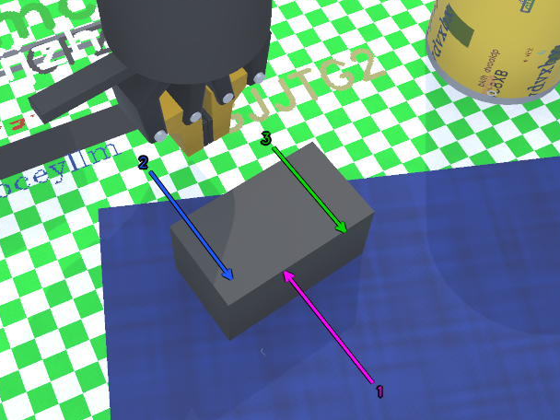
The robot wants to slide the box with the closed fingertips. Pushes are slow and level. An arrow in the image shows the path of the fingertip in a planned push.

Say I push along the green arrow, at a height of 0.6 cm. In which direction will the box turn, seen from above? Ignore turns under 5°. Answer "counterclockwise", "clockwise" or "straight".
clockwise
